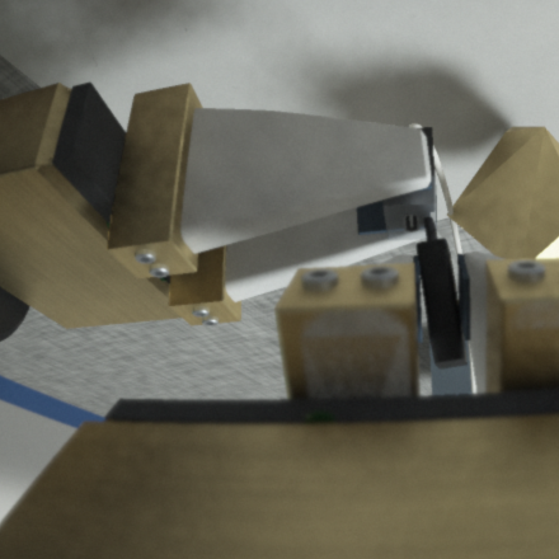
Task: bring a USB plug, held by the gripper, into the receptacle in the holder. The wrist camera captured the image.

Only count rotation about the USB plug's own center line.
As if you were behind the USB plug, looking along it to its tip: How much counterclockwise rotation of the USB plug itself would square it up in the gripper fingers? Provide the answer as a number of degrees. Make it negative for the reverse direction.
-7
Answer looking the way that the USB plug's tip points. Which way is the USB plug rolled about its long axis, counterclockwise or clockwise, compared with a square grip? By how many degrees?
7° counterclockwise
